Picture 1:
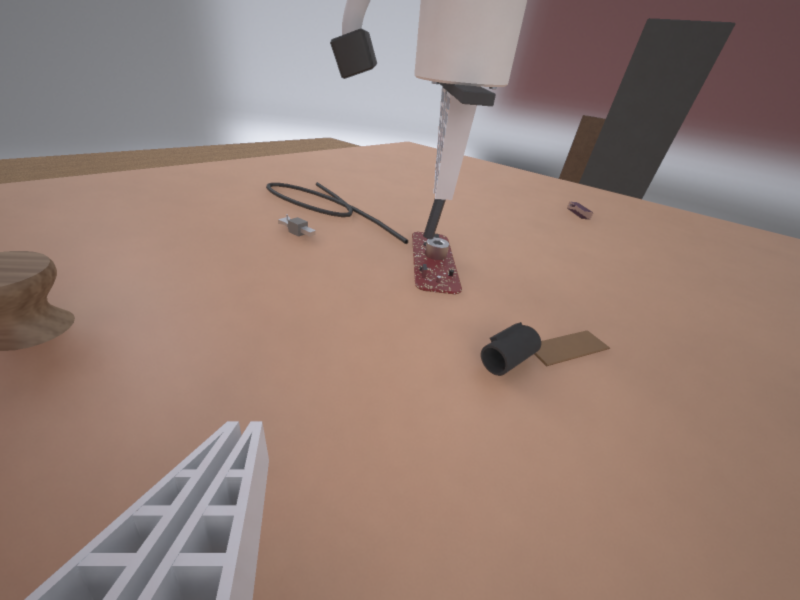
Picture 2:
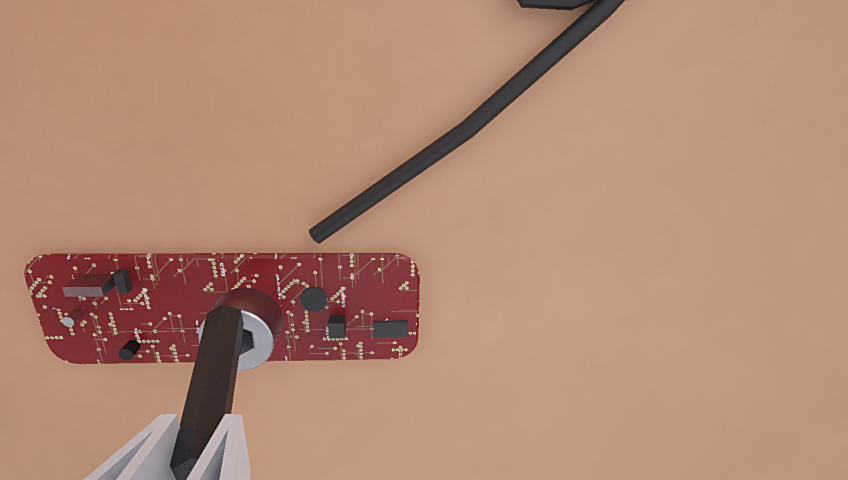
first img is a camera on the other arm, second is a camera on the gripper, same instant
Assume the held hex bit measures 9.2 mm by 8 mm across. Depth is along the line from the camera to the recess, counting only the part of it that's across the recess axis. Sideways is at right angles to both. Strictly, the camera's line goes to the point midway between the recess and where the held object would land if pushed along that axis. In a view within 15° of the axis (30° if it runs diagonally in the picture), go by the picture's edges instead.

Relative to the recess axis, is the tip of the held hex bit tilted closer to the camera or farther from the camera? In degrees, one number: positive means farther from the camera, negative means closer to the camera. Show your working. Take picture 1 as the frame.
If it were straight, the held hex bit would be seen about 68° from end-on
It's seen about 78° from end-on
Its rear end leans 78 - 68 = 10° farther from the camera, so its tip points closer to the camera
So: -10
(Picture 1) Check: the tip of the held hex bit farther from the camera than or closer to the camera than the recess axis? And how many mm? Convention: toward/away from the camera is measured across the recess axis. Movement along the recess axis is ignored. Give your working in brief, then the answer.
Picture 1: tip at [427, 238], recess at [438, 242]
Picture 2: tip at [225, 317], recess at [235, 341]
Let g be the gap along the axis, d the offset away from picture 1's camera, and s the offset to the right in picture 1
s ≈ -9.3 mm
In picture 1 it looks 1.9 mm out along the axis: 0.92 g + 0.39 d + 0.01 s = 1.9
In picture 2 it looks -4.9 mm across the axis (right is positive): 0.94 d + 0.35 s = -4.9
Solving: g = 2.9 mm, d = -1.8 mm
So: Closer, 1.8 mm
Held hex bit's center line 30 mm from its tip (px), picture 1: [439, 202]
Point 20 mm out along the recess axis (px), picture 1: [442, 220]
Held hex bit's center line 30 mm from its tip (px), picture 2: [207, 414]
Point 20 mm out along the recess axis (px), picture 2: [208, 393]
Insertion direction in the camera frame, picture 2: [-0.06, -0.39, 0.92]
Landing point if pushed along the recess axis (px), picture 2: [229, 311]
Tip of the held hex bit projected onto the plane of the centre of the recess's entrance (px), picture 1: [427, 241]
